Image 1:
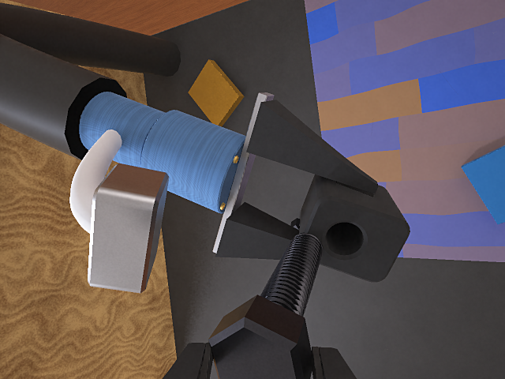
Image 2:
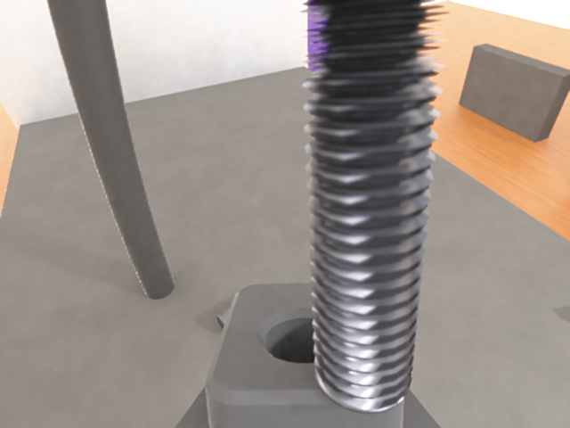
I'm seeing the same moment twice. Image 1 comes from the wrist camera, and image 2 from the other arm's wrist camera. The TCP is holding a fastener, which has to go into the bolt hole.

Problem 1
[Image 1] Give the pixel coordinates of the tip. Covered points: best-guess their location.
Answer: (306, 247)
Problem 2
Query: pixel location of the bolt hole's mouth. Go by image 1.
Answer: (344, 240)
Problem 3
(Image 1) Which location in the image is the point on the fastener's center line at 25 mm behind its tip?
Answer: (297, 267)
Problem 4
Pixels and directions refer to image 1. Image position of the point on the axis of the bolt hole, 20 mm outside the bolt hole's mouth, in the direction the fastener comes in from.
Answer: (348, 259)
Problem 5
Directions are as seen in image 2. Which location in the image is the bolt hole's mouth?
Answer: (305, 332)
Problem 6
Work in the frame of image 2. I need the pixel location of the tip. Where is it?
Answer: (362, 374)
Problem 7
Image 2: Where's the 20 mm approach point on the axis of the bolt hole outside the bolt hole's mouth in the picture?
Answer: (303, 260)
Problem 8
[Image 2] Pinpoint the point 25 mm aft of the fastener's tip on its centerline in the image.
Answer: (364, 273)
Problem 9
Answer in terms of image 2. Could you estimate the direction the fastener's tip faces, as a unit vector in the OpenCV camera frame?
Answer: [0.07, 0.91, 0.42]
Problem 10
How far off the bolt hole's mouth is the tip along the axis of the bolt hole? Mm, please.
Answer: 1.8 mm
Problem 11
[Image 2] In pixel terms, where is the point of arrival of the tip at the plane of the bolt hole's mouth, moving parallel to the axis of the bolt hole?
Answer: (362, 381)
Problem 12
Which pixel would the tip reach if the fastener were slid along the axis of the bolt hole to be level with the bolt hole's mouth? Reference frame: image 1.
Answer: (306, 246)
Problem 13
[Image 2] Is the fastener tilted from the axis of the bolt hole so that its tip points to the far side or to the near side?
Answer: Far side
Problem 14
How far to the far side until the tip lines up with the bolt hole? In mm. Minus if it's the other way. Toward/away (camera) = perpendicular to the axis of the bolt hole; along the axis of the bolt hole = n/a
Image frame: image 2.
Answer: 17.9
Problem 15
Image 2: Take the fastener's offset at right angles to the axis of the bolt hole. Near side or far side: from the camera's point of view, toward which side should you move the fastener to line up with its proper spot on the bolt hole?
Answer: Far side
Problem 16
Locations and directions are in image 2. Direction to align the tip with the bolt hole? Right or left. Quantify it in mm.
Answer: 13.1 mm left
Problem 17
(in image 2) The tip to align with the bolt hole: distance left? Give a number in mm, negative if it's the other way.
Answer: 13.1
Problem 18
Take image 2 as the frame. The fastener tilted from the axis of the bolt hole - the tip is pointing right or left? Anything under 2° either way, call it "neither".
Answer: neither
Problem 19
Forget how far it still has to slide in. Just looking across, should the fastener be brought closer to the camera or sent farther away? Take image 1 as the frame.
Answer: closer
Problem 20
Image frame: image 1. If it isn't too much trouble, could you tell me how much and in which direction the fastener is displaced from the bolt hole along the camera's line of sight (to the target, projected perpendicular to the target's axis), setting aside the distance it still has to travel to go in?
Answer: 2.6 mm away from the camera
